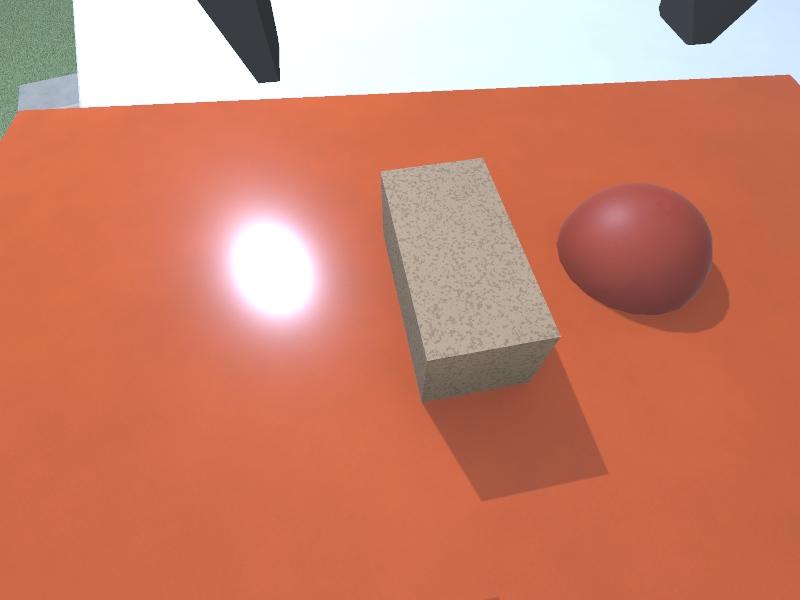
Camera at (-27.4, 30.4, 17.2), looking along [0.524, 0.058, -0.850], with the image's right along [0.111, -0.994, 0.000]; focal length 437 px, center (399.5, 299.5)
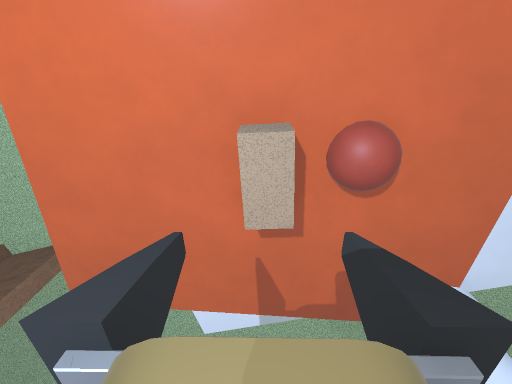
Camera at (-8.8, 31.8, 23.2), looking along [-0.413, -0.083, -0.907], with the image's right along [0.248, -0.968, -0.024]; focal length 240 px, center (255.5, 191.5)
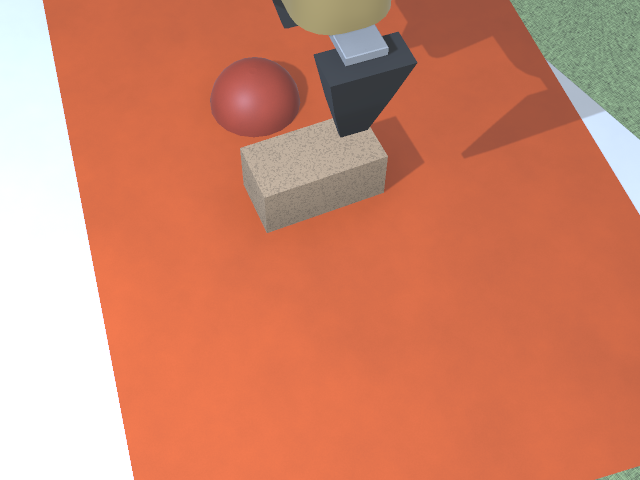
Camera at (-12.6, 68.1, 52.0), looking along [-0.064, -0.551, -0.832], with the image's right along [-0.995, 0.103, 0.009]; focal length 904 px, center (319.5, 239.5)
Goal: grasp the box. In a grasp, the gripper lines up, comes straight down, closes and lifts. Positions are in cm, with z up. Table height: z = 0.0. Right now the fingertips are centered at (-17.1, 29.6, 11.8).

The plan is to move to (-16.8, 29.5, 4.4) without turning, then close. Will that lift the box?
No

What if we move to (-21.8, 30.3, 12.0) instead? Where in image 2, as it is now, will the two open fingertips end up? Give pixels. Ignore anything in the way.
(163, 299) and (304, 301)

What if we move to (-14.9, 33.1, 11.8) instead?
(124, 196) and (297, 196)
